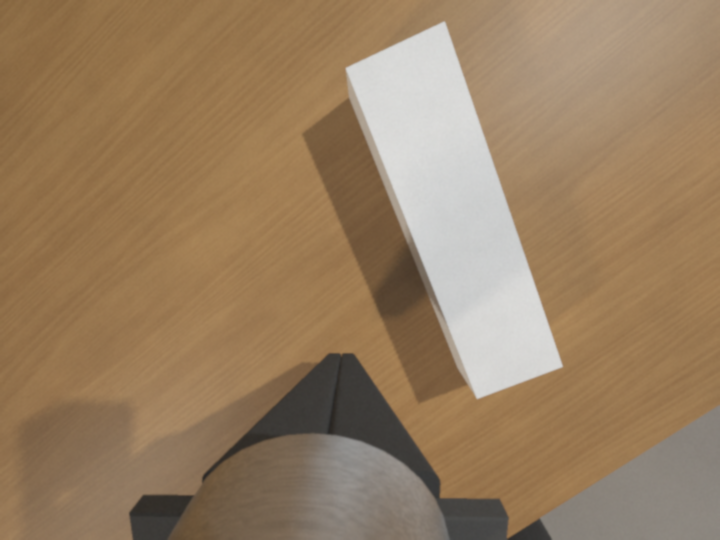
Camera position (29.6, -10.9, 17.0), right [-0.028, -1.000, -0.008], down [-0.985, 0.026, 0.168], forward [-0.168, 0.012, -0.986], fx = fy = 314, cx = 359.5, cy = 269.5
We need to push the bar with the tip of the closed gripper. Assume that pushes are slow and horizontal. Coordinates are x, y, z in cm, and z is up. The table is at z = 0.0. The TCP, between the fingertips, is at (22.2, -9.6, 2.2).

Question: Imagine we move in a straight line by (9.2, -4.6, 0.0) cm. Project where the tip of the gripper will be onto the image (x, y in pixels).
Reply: (434, 174)

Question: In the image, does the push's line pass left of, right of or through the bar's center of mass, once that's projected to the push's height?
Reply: Left of it

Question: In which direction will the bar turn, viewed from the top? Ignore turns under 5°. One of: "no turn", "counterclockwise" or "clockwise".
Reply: clockwise

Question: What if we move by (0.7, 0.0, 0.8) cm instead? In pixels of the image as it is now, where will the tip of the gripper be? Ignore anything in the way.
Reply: (339, 360)

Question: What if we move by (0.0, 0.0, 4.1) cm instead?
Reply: (334, 417)

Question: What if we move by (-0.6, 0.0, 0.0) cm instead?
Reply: (341, 376)

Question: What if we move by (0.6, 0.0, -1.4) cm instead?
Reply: (342, 344)
